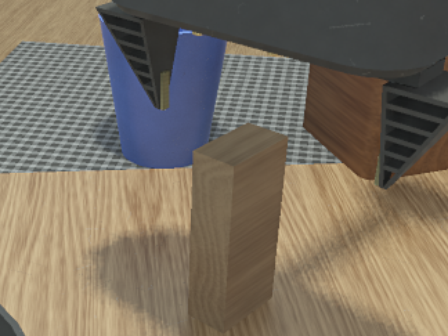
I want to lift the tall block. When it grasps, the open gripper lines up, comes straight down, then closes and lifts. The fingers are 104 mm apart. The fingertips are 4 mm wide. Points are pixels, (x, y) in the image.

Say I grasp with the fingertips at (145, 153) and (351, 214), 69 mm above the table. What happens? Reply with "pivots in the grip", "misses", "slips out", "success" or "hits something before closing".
success
